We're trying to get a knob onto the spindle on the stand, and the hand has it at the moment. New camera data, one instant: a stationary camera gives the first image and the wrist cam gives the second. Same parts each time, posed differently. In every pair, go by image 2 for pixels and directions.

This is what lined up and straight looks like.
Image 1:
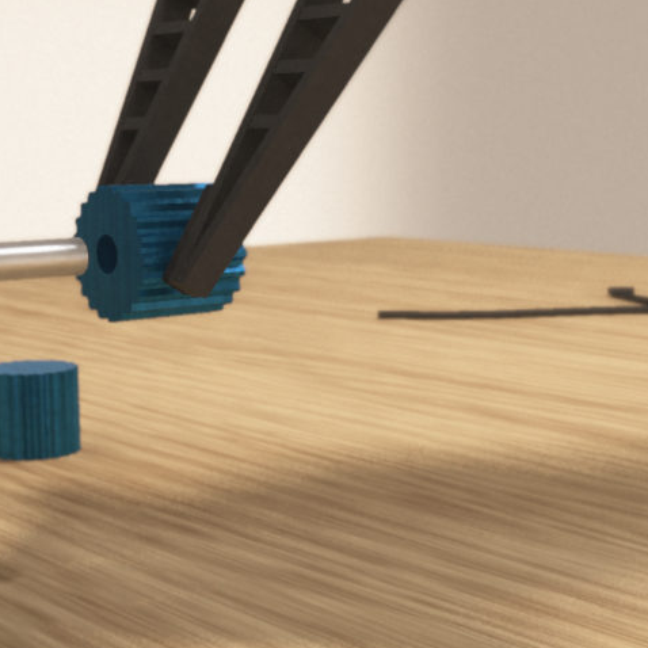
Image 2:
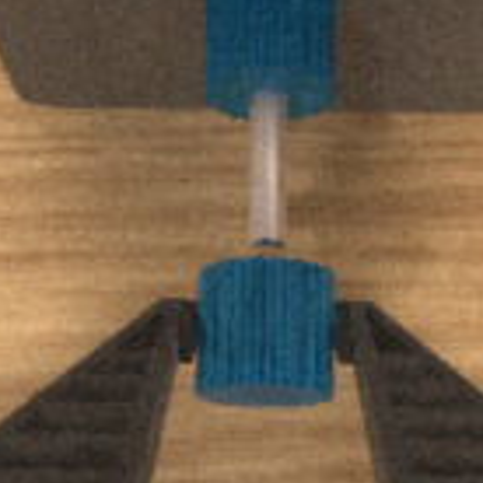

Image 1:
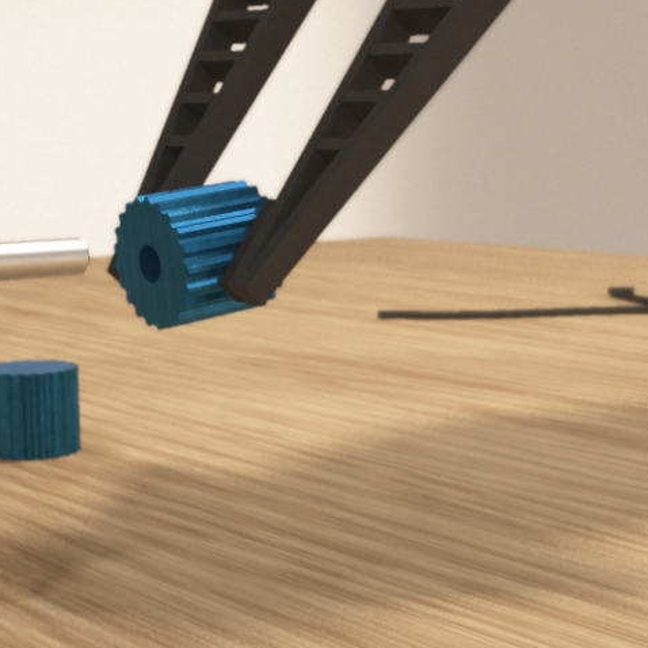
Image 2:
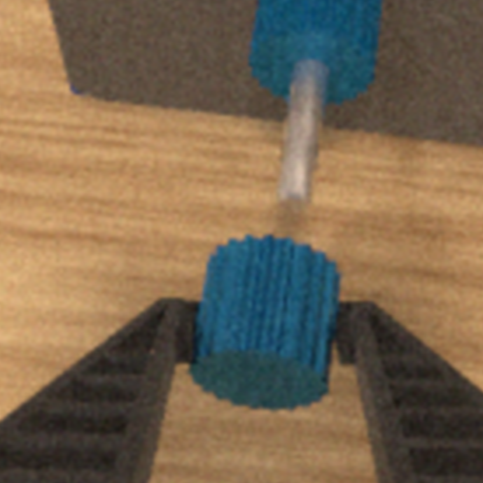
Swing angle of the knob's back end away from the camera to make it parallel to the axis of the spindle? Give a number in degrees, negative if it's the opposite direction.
6
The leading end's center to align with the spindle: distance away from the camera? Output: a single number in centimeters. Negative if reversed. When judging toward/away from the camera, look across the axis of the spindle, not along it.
-0.19
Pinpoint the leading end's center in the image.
(274, 272)
